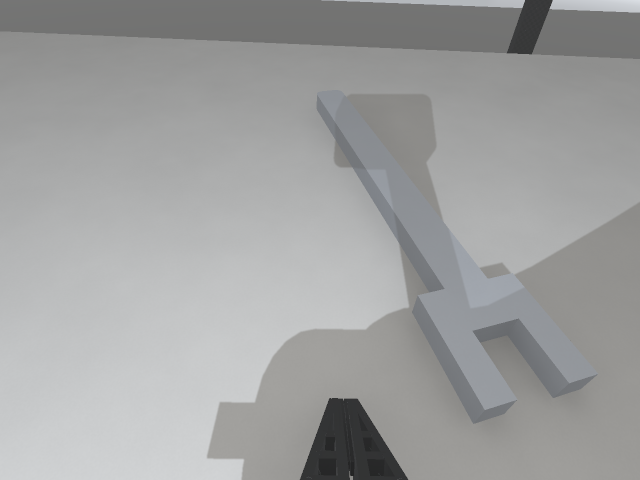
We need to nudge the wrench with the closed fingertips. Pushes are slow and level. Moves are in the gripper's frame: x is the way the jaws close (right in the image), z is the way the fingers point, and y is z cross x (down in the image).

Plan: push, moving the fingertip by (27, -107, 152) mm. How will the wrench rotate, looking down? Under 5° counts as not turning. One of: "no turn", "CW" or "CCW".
CW

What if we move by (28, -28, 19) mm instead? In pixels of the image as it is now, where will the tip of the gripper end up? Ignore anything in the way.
(414, 309)

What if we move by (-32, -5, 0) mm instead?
(250, 389)

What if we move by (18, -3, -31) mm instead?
(420, 465)

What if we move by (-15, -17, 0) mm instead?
(298, 358)
